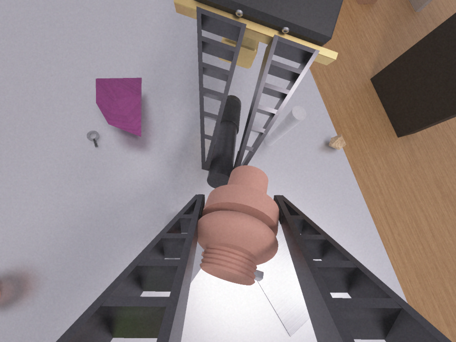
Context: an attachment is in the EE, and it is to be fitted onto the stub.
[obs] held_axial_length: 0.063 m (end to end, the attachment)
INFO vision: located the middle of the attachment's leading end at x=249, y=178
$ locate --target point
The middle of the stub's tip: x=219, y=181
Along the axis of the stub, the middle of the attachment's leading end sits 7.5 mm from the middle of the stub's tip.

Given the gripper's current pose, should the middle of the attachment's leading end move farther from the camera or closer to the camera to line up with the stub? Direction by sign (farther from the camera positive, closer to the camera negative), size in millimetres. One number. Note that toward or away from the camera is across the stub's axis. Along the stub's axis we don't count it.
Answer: 15
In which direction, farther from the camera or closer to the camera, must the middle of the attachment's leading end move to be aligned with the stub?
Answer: farther
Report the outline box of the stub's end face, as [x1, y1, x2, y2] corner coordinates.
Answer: [206, 173, 231, 189]
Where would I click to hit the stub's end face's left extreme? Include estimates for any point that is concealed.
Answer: x=206, y=180
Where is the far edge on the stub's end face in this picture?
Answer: x=219, y=189
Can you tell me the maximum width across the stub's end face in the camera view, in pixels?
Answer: 25
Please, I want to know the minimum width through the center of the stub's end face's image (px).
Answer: 16
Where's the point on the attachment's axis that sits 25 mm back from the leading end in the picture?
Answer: x=242, y=209
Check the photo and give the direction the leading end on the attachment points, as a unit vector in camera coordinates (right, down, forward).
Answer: [0.24, -0.70, 0.67]
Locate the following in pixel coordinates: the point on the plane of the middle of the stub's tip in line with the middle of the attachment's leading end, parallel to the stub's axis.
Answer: x=249, y=170
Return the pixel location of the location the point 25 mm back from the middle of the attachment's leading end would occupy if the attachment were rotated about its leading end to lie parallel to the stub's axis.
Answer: x=248, y=210
